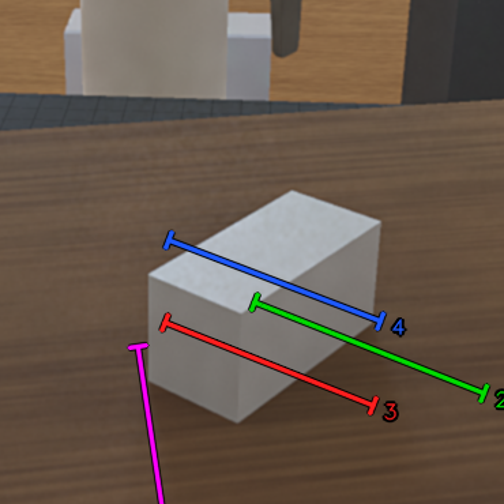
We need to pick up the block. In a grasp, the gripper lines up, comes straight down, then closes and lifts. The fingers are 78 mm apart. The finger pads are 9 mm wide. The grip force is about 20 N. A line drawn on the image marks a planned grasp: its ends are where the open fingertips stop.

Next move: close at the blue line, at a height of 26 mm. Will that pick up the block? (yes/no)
yes
